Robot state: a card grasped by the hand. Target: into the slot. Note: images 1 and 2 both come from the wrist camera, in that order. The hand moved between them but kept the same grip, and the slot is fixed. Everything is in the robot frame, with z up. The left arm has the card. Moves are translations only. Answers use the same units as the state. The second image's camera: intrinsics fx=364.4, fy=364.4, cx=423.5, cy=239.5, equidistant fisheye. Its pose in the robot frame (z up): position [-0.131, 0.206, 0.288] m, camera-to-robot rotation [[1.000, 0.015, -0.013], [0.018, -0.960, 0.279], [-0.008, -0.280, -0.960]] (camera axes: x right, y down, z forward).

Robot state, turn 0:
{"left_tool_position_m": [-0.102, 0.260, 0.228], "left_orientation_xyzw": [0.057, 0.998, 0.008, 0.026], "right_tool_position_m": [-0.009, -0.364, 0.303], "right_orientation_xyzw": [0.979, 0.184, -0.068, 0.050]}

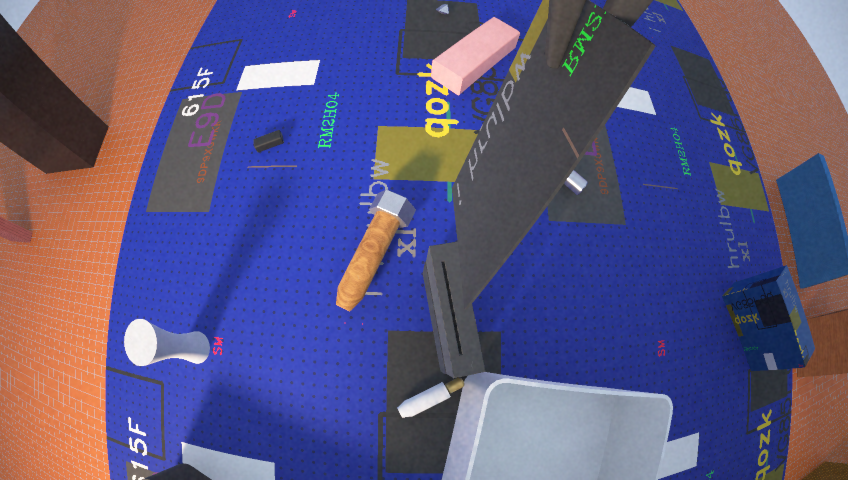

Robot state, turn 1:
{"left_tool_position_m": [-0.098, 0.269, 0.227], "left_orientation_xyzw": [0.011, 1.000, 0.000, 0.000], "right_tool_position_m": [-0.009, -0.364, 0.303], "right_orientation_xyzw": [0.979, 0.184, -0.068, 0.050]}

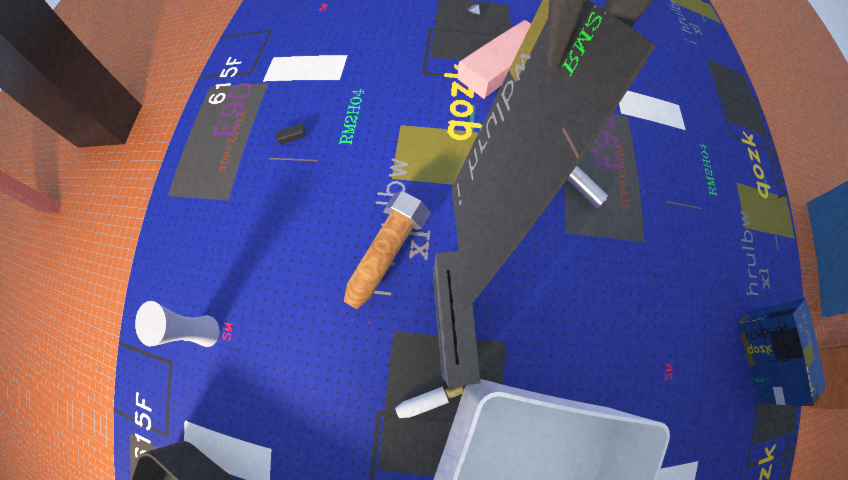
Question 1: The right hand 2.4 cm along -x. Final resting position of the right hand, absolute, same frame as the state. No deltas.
[-0.033, -0.364, 0.303]

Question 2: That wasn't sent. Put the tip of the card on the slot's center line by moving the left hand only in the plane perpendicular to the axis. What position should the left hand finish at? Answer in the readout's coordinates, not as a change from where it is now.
[-0.094, 0.250, 0.227]
